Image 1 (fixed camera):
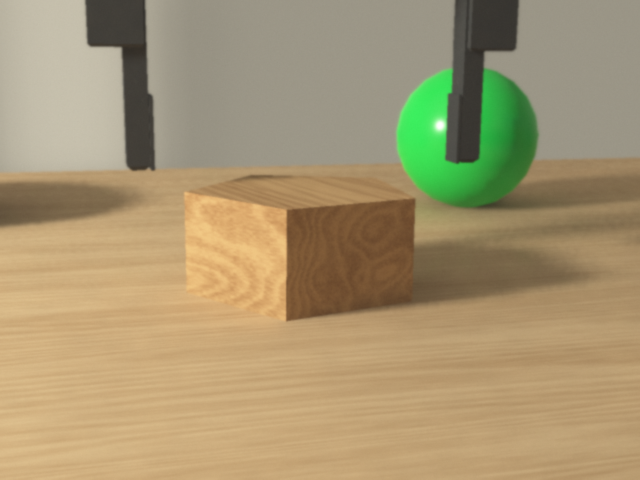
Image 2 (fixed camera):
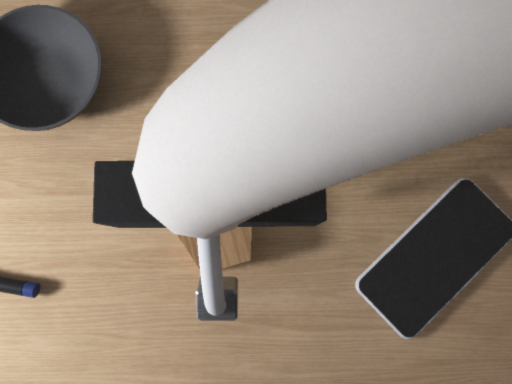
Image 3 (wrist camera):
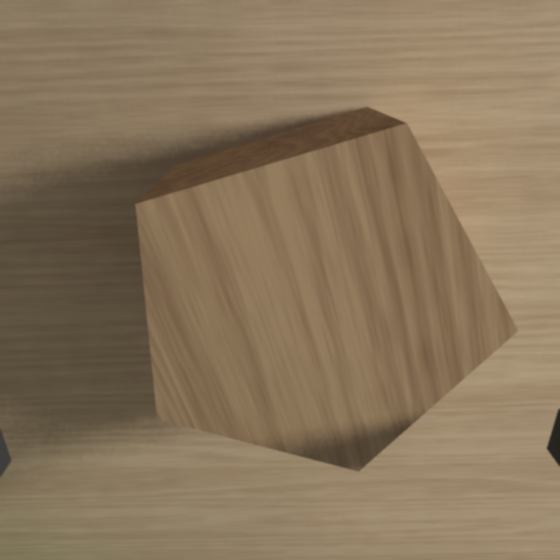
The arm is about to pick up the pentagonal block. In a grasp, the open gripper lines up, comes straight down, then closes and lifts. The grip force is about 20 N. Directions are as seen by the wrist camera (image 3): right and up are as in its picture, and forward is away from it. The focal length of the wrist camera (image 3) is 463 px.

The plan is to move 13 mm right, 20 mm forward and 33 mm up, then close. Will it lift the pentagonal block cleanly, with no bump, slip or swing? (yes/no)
yes
